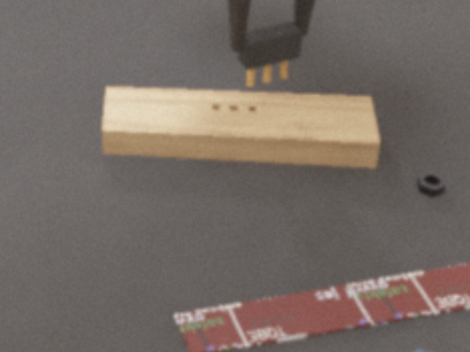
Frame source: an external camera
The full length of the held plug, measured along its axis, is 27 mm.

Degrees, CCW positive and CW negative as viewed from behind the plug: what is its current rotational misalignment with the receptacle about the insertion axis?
25°
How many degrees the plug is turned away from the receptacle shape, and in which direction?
25° counterclockwise
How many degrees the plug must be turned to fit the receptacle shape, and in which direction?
25° clockwise
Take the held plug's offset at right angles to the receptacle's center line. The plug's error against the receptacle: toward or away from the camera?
Away
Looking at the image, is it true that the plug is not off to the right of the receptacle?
No
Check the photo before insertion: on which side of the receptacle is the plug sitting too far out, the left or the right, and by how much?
The right, 12.8 mm
